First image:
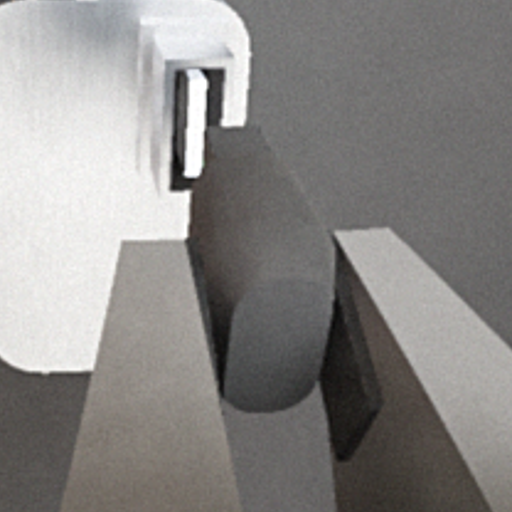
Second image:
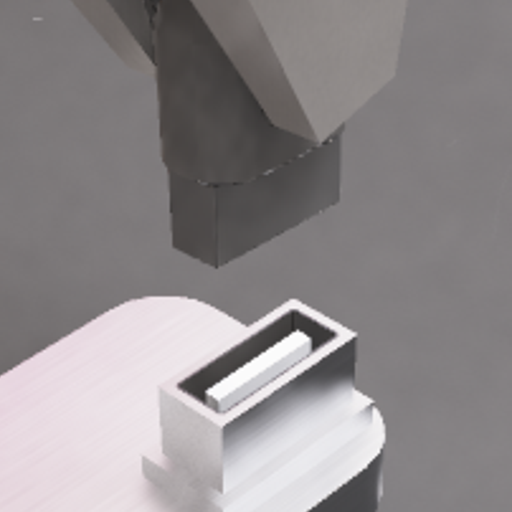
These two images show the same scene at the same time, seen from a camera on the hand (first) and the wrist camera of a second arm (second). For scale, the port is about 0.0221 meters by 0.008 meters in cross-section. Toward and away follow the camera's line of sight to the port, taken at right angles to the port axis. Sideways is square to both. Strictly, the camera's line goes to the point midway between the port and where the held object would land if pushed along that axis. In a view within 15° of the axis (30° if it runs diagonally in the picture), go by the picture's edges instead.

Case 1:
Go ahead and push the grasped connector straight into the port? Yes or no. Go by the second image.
No. Swing the grasped connector's rear end 5° towards the camera, pivoting on its tip. Then push it straight in.
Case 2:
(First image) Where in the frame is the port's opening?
[196, 131]
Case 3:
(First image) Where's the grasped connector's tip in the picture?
[225, 197]
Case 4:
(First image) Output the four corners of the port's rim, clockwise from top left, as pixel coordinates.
[175, 70], [224, 68], [215, 188], [170, 190]
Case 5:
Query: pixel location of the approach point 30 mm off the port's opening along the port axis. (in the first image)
[242, 232]
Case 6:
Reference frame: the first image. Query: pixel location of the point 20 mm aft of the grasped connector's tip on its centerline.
[253, 277]
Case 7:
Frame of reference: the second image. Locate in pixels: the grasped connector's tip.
[257, 224]
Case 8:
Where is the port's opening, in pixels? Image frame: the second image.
[258, 359]
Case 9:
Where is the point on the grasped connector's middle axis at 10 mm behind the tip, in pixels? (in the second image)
[256, 148]
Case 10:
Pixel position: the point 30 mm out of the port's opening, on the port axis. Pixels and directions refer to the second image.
[258, 159]
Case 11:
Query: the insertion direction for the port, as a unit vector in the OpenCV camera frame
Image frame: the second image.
[0.02, 0.69, 0.72]
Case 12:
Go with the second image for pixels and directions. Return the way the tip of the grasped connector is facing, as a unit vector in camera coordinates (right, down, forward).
[0.04, 0.75, 0.66]
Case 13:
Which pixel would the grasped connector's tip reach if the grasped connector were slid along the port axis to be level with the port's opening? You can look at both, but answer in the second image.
[258, 359]
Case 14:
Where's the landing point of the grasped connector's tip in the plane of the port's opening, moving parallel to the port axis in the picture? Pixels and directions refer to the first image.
[196, 131]
